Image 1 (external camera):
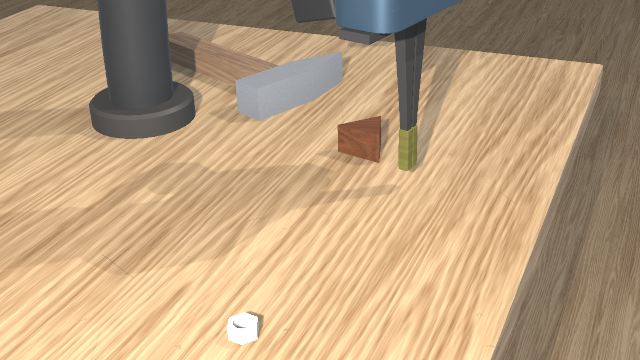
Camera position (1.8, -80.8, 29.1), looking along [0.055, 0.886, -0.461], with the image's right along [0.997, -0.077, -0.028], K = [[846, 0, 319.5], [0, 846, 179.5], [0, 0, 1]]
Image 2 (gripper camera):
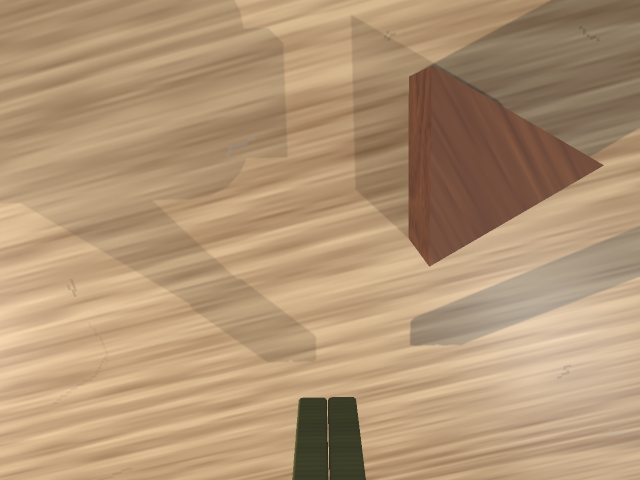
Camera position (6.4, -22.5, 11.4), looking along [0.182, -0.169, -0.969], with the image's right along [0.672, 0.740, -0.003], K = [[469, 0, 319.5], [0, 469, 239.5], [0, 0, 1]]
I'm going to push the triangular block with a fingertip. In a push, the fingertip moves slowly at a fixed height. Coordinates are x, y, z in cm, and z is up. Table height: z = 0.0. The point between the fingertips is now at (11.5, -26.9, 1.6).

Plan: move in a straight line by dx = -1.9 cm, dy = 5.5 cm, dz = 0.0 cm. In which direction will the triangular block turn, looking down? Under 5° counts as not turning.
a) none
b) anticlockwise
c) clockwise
a

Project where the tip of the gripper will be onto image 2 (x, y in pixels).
(462, 196)

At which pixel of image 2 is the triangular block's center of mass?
(469, 163)

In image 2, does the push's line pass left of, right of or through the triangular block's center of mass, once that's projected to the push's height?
Through it

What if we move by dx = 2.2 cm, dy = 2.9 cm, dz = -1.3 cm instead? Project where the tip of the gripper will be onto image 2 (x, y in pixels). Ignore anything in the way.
(465, 368)
